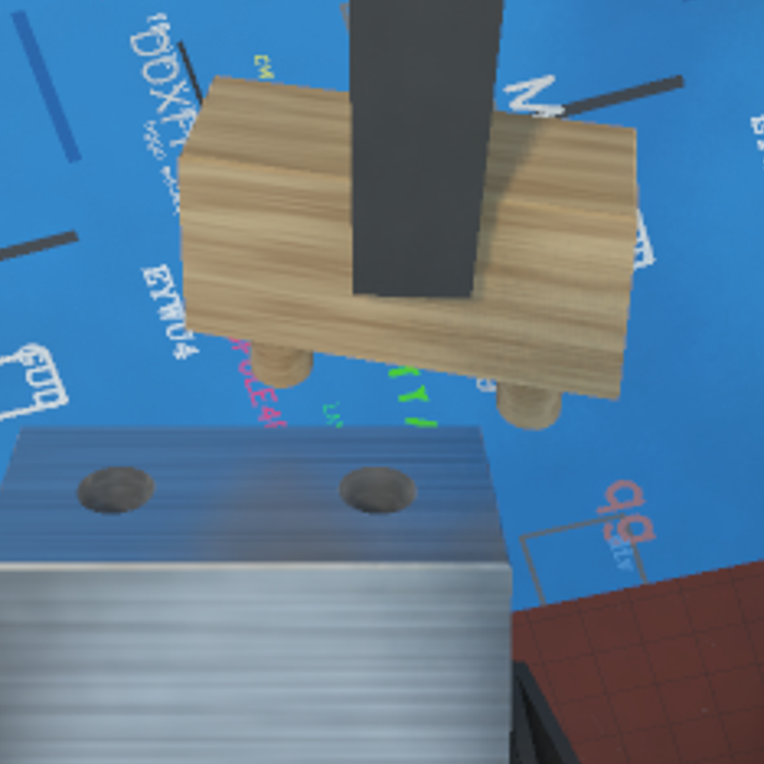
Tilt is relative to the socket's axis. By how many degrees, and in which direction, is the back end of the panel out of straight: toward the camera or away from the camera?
18°, toward the camera
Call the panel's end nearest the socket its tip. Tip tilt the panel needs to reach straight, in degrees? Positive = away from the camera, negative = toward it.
-18°
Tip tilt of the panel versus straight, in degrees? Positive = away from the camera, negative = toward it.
+18°
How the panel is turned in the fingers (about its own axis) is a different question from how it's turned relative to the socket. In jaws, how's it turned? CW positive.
+9°
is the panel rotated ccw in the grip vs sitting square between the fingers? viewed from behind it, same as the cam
no
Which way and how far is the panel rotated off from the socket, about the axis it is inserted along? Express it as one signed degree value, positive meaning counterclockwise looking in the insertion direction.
-12°
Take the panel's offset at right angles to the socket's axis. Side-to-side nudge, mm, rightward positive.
-16 mm
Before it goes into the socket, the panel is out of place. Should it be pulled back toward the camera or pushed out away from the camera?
Pulled back
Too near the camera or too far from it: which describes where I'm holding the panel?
Too far from it.
